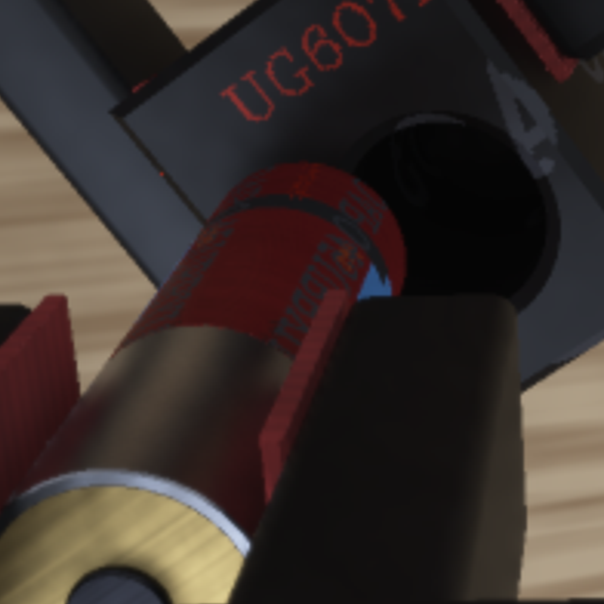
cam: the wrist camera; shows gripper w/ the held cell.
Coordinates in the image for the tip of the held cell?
(307, 256)
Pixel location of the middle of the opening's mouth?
(442, 225)
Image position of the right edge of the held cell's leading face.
(406, 255)
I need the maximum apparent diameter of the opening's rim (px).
209
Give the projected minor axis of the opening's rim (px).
192
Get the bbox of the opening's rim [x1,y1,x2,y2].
[339, 125, 545, 321]
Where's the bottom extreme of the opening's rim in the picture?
(446, 322)
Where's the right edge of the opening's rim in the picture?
(545, 228)
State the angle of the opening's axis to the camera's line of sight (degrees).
22
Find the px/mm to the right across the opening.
9.4
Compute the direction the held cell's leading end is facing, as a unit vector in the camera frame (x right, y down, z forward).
[0.00, -0.35, 0.94]
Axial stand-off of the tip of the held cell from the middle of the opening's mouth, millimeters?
1 mm
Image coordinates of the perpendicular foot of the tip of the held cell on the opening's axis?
(440, 229)
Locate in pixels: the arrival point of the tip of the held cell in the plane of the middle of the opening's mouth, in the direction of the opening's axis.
(309, 252)
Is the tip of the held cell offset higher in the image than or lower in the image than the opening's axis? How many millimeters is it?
3 mm lower
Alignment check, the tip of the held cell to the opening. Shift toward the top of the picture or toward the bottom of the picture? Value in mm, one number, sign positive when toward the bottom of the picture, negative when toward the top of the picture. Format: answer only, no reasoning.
-3
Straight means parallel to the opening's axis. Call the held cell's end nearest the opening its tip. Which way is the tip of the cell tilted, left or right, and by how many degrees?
Left, 4 degrees
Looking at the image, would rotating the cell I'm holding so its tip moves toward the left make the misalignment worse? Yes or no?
Yes
